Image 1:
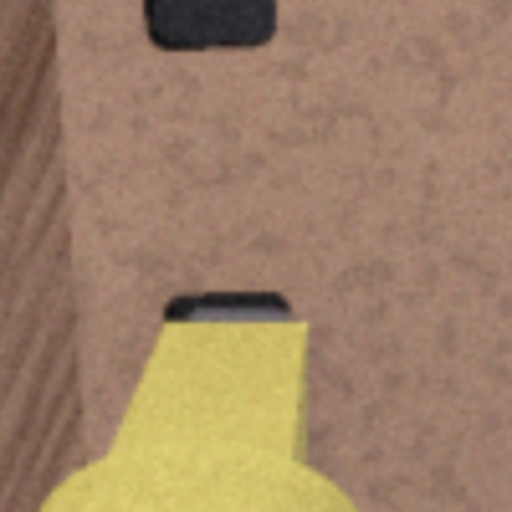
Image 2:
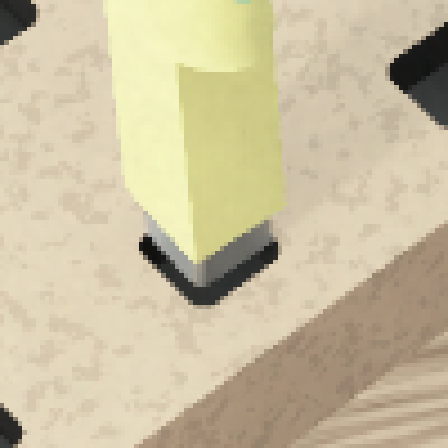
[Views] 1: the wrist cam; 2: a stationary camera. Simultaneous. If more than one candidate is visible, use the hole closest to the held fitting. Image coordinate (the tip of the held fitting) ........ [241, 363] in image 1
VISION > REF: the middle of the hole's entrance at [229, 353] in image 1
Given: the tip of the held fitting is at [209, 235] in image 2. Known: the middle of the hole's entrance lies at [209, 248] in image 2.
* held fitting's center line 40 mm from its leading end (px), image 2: [189, 23]
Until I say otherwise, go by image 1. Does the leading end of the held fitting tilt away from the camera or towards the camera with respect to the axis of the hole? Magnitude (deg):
towards, 0.3 degrees
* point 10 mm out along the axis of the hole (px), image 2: [203, 196]
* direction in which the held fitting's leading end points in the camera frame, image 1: [0.03, -0.19, 0.98]
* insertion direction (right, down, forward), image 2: [0.04, 0.64, 0.77]
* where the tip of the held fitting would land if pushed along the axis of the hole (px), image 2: [209, 236]
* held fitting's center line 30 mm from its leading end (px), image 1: [217, 467]
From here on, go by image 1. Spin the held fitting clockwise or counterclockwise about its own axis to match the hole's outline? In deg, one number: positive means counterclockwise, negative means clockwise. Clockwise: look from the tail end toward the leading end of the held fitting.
+2.7
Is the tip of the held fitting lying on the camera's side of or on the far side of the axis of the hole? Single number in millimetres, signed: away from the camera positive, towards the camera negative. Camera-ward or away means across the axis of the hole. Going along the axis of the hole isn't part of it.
+1
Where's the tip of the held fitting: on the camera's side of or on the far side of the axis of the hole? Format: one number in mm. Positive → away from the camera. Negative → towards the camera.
+1
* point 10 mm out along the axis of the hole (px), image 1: [222, 383]
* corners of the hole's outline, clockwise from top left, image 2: [131, 244], [217, 183], [288, 251], [201, 314]
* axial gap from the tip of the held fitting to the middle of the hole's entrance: 0 mm
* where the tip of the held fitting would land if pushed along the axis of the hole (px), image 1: [242, 362]
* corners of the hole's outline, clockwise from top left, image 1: [162, 294], [289, 289], [295, 412], [170, 417]
